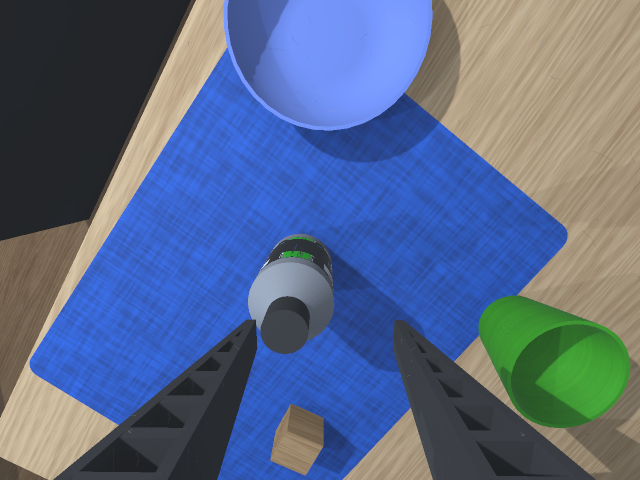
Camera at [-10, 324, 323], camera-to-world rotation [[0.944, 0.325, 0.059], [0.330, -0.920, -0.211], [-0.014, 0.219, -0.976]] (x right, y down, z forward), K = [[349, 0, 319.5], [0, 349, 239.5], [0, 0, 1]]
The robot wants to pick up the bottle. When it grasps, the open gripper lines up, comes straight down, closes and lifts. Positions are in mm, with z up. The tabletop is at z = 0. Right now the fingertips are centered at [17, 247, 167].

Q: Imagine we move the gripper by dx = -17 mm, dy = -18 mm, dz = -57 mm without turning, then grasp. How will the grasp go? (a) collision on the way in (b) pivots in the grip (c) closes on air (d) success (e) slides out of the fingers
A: d

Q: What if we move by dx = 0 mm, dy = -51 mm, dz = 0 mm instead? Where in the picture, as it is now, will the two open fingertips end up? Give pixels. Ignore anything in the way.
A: [228, 418] and [356, 419]

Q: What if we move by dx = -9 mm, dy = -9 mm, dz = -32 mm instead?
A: [247, 316] and [362, 316]

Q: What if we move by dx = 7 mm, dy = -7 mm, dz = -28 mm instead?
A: [274, 324] and [391, 324]

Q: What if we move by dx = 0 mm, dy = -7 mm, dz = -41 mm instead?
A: [266, 310] and [376, 311]

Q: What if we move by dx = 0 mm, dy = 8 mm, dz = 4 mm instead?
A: [260, 323] and [402, 323]

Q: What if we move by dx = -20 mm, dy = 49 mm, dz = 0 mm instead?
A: [246, 229] and [393, 229]

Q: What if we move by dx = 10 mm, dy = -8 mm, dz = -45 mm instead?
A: [282, 315] and [390, 315]

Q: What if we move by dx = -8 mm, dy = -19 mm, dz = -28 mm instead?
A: [243, 335] and [359, 335]
